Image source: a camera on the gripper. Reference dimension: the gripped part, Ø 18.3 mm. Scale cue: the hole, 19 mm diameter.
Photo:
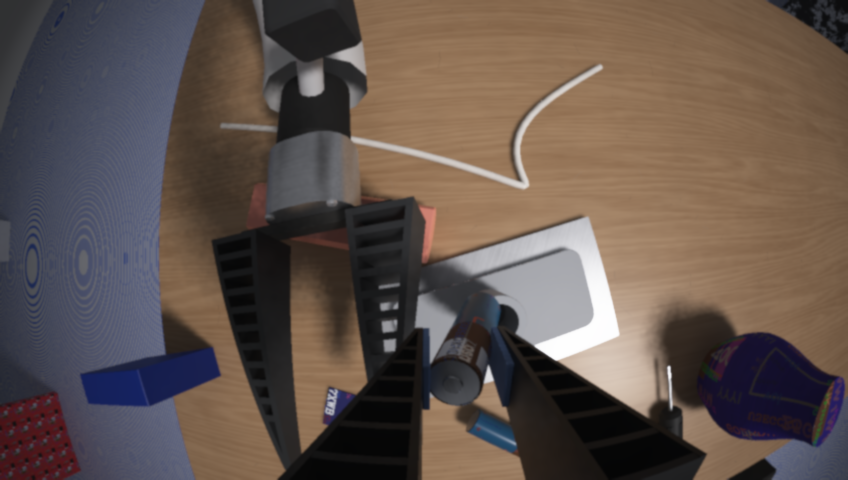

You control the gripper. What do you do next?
Tilt the gripped part's tail end 13 degrees to the right and 14 degrees toward the top of the picture, pivoting on its tip. Shift the gripped part 9.7 mm to the right and 7.1 mm toward the bottom of the picture. Then slide it straight in.
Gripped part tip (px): [481, 309]
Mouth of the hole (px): [500, 322]
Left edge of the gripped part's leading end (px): [463, 308]
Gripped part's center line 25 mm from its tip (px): [473, 331]
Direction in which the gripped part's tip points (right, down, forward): [0.28, -0.17, 0.94]

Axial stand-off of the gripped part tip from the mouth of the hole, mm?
Unclear from nearly end-on: probably 0 to 8 mm. A side view would help.
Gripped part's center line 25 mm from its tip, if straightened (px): [487, 317]
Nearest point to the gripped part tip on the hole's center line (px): [501, 323]
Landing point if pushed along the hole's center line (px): [481, 309]
